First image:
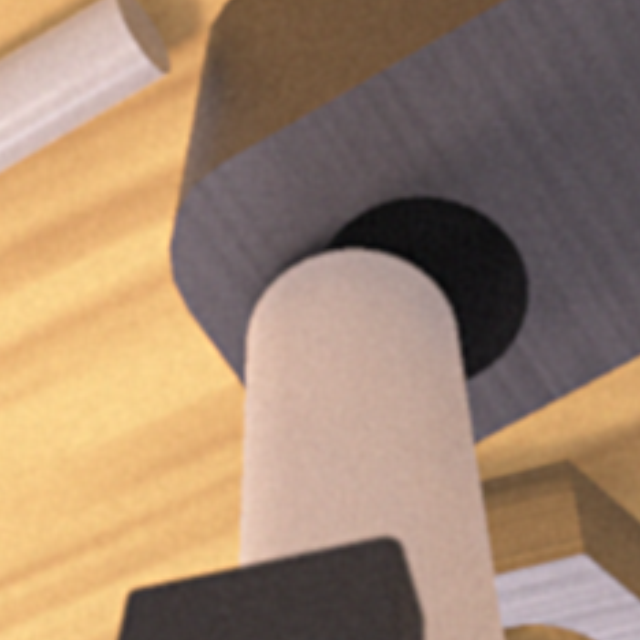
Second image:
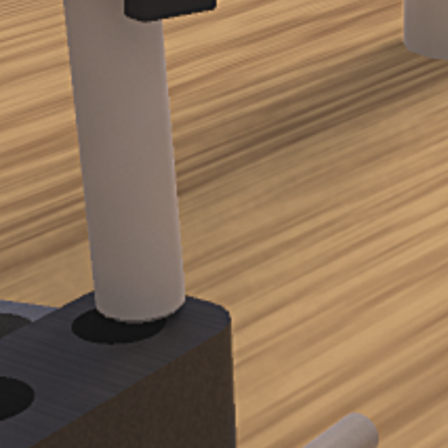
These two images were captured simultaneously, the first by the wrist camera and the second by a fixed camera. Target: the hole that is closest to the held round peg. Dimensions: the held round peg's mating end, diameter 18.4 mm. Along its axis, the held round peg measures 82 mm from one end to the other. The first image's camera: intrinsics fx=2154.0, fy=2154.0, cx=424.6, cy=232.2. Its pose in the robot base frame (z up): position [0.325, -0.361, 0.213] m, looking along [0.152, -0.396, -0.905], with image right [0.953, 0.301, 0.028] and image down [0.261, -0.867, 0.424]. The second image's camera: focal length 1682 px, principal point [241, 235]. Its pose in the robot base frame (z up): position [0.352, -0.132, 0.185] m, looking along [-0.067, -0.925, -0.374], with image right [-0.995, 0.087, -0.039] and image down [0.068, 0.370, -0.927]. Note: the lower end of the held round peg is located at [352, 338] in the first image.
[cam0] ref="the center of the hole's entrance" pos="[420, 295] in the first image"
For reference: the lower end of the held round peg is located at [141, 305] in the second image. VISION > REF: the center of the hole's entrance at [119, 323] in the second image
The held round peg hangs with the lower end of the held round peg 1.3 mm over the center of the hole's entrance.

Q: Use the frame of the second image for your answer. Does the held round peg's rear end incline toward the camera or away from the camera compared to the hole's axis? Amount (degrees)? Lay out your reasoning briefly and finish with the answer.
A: If it were straight, the held round peg would be seen about 66° from end-on
It's seen about 65° from end-on
Its rear end leans 66 - 65 = 1° toward the camera, so its tip points away from the camera
Answer: 1 degree toward
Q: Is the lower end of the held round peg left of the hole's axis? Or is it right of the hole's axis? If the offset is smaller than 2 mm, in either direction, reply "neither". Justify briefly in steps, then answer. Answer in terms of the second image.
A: Tip at [141, 305], hole at [119, 323]
Gap along the axis ≈ 1.3 mm
Pushed straight in, it lands at [141, 311]
Its miss has a component of 23.4 px right
Scale that way ≈ 4.92 px/mm
Offset = 23.4 / 4.92 = 4.8 mm
Answer: Right
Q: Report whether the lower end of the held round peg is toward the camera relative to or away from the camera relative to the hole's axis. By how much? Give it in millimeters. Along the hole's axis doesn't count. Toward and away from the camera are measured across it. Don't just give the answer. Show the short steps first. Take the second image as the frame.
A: The second image: tip at [141, 305], hole at [119, 323]
The first image: tip at [352, 338], hole at [420, 295]
Let g be the gap along the axis, d the offset away from the second image's camera, and s the offset to the right in the second image
s ≈ 4.8 mm
In the second image it looks 3.4 mm out along the axis: 0.91 g + 0.42 d = 3.4
In the first image it looks 3.5 mm out along the axis: 0.45 g + 0.84 d - 0.31 s = 3.5
Solving: g = 1.3 mm, d = 5.2 mm
Answer: 5.2 mm away
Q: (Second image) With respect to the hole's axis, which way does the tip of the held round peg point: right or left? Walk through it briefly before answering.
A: Tip at [141, 305]
50 mm back along its center line: [118, 72]
If it were straight, that would be at [125, 70]
The difference has a component of 6.8 px left
At about 5.18 px/mm, that's 6.8 / 5.18 = 1.3 mm
Its rear end leans asin(1.3 / 50) = 1° that way, so its tip points right
Answer: Right
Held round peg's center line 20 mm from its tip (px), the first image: [359, 454]
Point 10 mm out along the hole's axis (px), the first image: [423, 348]
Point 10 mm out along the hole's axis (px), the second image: [115, 278]
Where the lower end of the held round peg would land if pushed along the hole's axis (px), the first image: [352, 332]
